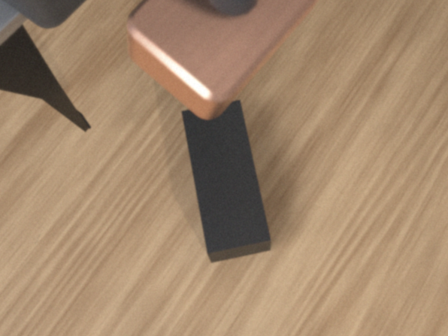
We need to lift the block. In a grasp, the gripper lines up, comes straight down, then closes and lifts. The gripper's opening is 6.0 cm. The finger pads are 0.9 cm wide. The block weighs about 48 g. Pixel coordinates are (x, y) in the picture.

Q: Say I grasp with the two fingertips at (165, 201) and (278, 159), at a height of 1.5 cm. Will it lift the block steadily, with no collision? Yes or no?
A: Yes
